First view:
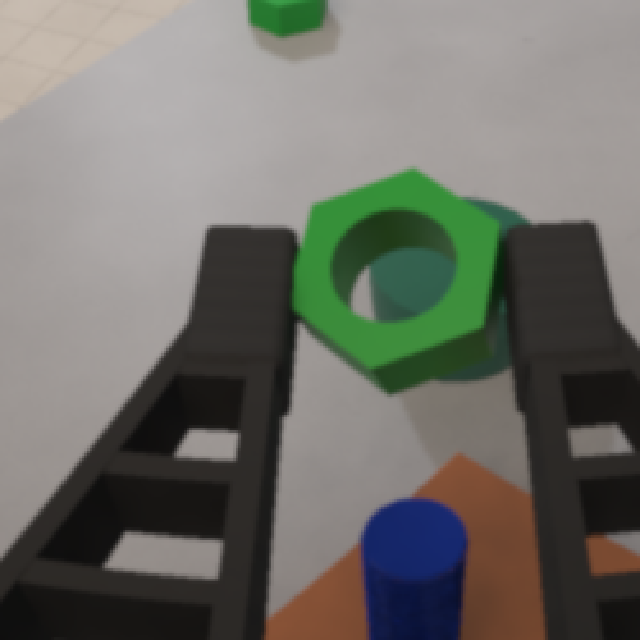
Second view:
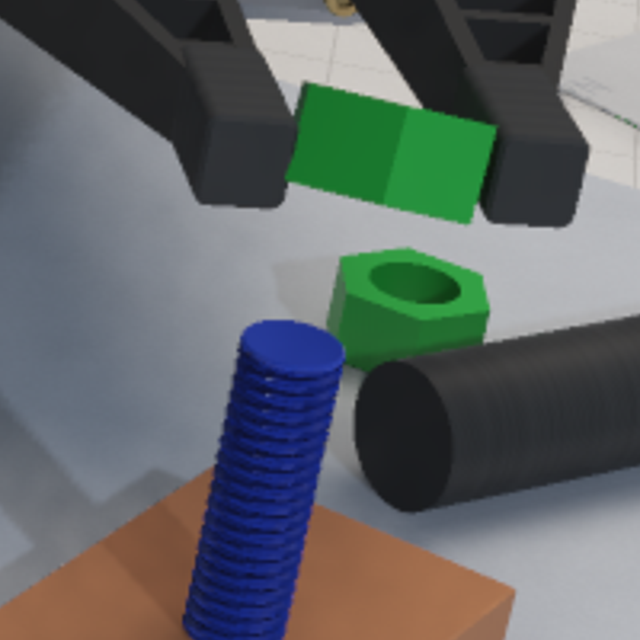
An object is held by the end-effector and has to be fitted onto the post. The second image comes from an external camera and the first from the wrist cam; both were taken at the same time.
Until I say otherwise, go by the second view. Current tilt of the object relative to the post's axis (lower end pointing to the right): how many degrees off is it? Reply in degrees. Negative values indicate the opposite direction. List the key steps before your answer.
Lower end at [372, 201]
10 mm back along its center line: [398, 105]
If it were straight, that would be at [392, 111]
The difference has a component of 4.8 px to the right
At about 9.96 px/mm, that's 4.8 / 9.96 = 0.5 mm
Its tail end leans asin(0.5 / 10) = 3° that way, so its lower end points to the left
Answer: -3

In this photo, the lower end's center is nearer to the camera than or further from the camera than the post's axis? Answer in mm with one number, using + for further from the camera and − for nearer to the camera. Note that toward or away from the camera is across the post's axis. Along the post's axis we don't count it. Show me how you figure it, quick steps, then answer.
The second view: lower end at [372, 201], post at [293, 342]
The first view: lower end at [409, 300], post at [414, 537]
Let g be the gap along the axis, d the offset away from the second view's camera, and s the offset to the right in the second view
s ≈ 5.0 mm
In the second view it looks 15.6 mm out along the axis: 0.9 g + 0.44 d = 15.6
In the first view it looks 25.7 mm out along the axis: 0.49 g - 0.84 d + 0.25 s = 25.7
Solving: g = 24.6 mm, d = -14.8 mm
Answer: -14.8

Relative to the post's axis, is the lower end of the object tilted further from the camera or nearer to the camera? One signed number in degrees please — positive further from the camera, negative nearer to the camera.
-22
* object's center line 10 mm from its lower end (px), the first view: [393, 265]
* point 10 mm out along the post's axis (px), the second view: [310, 260]
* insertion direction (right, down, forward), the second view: [-0.11, 0.84, 0.53]
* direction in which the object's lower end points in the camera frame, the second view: [-0.23, 0.96, 0.17]
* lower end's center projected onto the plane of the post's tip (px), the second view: [326, 412]
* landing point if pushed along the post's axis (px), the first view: [410, 429]
